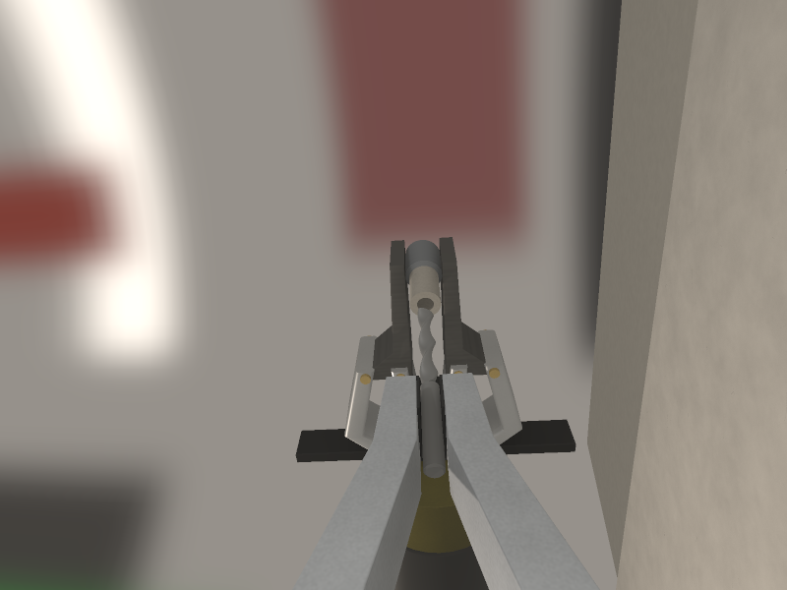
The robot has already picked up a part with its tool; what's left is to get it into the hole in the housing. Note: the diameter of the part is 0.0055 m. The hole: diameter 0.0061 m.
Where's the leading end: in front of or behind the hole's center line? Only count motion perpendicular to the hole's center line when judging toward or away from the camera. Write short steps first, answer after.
Leading end at (425,311), hole at (425,304)
Gap along the axis ≈ 8.5 mm
Pushed straight in, it lands at (424,297)
Its miss has a component of 7.4 px toward the viewer
Scale that way ≈ 2.23 px/mm
Offset = 7.4 / 2.23 = 3.3 mm
So: in front
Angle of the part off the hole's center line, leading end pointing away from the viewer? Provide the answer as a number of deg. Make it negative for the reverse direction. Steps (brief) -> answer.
If it were straight, the part would be seen about 38° from end-on
It's seen about 38° from end-on
Its back end leans 38 - 38 = 0°
So: 0
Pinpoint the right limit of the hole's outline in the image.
(433,304)
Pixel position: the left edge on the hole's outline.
(417,305)
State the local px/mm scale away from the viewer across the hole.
2.2
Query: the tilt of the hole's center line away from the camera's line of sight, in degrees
37
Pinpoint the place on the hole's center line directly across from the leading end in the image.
(426,319)
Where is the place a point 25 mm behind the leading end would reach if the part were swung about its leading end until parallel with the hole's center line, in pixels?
(428,361)
